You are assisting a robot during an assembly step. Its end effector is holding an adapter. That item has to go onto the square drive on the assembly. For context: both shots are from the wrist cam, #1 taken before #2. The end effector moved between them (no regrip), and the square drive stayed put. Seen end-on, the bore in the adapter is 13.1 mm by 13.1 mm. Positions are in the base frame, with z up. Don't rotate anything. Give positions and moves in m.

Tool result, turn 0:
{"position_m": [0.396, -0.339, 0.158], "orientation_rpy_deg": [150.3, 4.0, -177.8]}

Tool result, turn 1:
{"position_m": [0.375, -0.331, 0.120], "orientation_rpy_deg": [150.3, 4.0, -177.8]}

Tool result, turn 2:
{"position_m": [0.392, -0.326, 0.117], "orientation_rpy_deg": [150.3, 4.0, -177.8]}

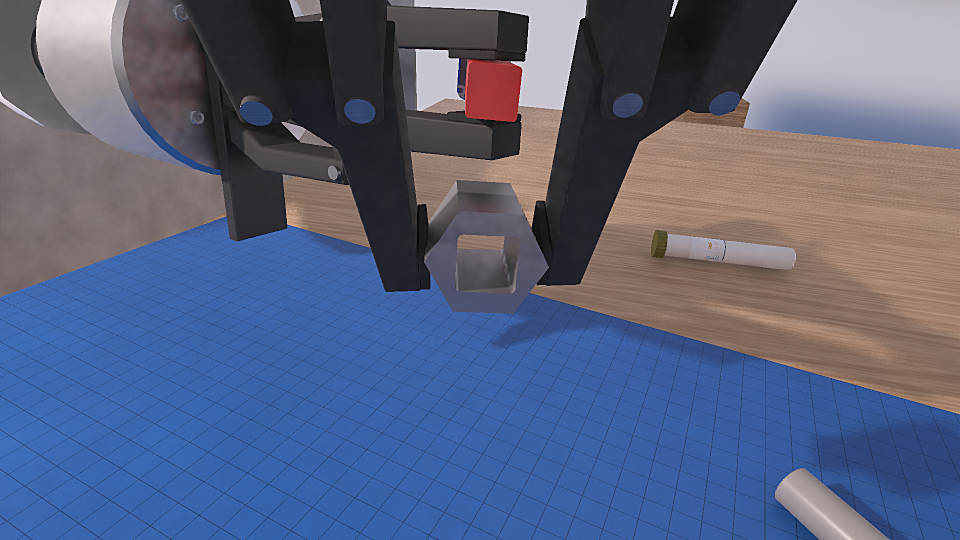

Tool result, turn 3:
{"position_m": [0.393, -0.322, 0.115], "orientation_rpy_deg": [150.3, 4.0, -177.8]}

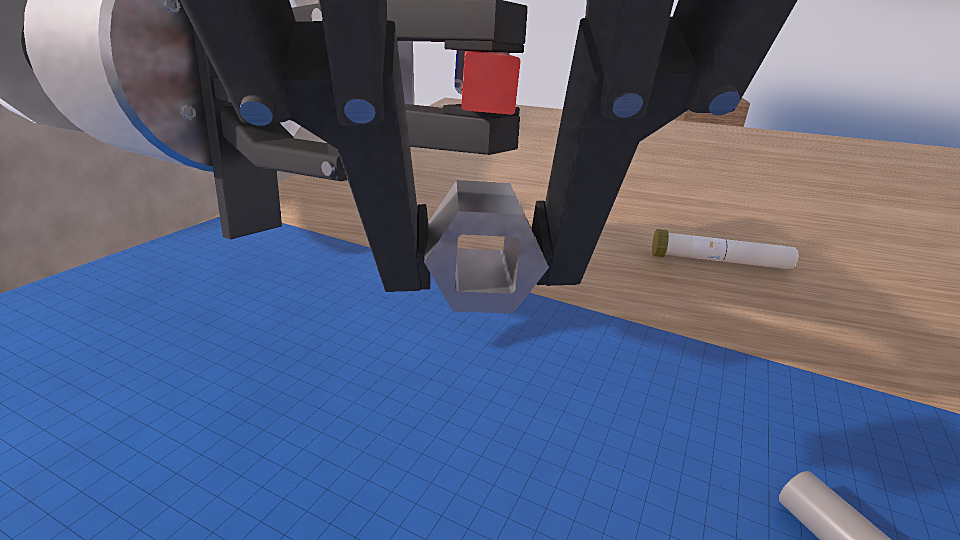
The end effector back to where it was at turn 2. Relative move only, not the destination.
[-0.001, -0.004, 0.002]
